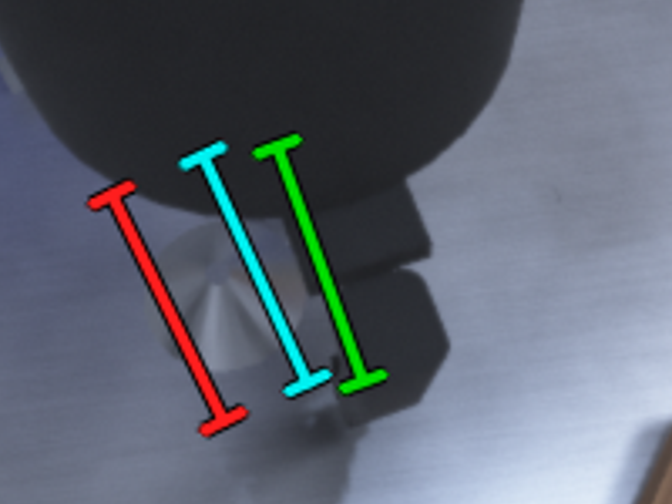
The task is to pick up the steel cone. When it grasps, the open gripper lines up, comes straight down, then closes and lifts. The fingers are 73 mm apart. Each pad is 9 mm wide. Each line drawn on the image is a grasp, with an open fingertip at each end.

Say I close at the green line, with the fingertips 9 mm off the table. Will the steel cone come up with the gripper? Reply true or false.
false
